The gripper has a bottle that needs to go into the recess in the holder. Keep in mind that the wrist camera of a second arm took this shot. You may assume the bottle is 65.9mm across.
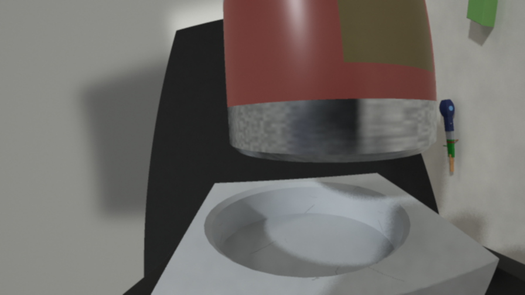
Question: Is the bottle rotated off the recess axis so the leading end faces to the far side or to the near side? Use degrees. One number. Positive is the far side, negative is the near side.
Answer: -1
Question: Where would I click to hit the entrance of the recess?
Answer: [307, 212]
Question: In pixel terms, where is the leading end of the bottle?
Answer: [333, 142]
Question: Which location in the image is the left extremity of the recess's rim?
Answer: [217, 209]
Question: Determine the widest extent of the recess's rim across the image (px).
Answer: 193
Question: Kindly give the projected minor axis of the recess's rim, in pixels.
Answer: 89
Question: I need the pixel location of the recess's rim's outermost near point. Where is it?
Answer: [298, 271]
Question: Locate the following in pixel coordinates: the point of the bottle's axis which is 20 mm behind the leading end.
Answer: [330, 80]
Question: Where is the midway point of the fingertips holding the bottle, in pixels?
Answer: [331, 8]
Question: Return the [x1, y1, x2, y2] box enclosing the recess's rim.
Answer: [210, 182, 403, 272]
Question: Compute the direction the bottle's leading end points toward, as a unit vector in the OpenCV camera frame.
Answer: [0.06, 0.98, 0.16]
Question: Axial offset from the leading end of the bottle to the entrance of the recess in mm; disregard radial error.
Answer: 24.5 mm
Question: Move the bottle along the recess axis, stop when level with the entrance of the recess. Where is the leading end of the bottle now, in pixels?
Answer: [332, 211]
